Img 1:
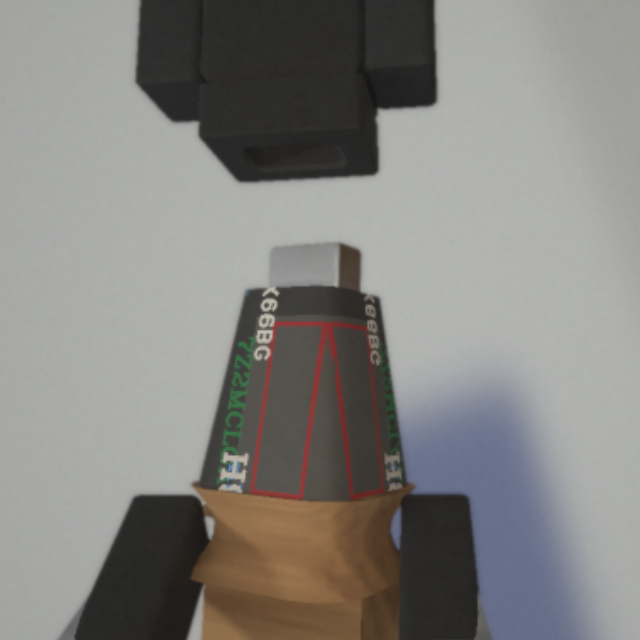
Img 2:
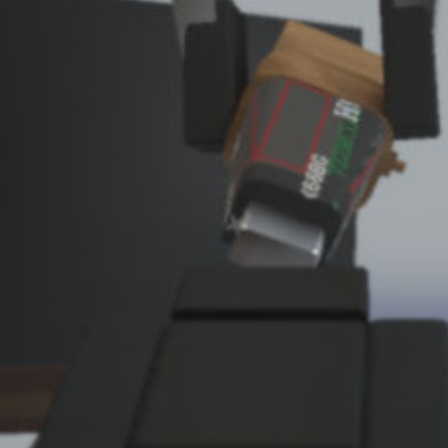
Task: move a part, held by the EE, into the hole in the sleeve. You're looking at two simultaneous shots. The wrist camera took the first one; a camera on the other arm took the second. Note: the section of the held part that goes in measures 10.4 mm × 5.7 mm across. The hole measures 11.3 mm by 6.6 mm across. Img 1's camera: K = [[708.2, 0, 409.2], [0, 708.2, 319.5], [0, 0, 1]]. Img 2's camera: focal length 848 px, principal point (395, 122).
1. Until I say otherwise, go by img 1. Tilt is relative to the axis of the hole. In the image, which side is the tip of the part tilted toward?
Right
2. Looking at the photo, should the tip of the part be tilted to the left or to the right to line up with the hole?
To the left.
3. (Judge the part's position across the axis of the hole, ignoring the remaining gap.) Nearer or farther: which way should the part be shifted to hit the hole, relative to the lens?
Nearer
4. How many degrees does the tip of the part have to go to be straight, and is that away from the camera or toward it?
6°, away from the camera
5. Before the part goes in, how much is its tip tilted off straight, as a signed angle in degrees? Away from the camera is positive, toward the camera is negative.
-6°
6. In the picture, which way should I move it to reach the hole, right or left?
left
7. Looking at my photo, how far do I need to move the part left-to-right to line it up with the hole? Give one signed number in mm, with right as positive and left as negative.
-2.7 mm
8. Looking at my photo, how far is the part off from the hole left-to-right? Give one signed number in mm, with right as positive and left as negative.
+2.7 mm
